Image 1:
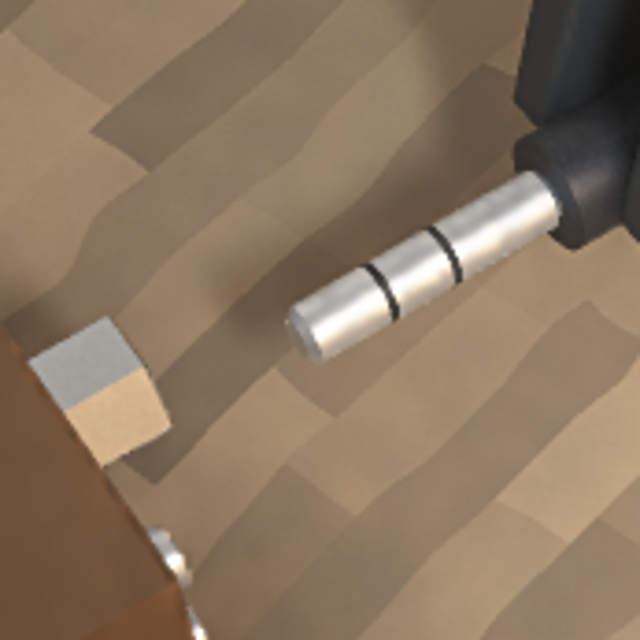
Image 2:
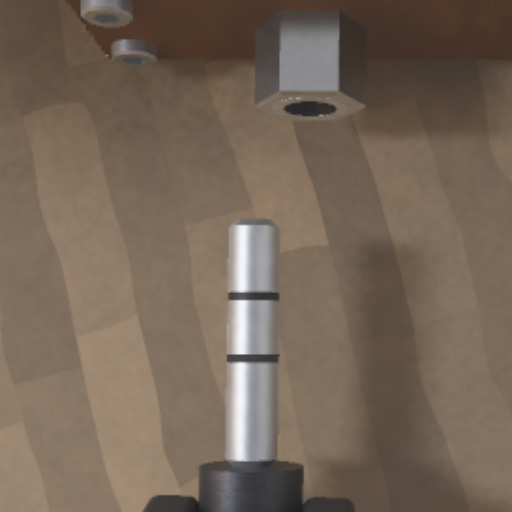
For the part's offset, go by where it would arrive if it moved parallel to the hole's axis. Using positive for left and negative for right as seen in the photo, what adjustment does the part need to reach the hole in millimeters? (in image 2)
-6.8 mm

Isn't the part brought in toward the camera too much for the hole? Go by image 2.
Yes
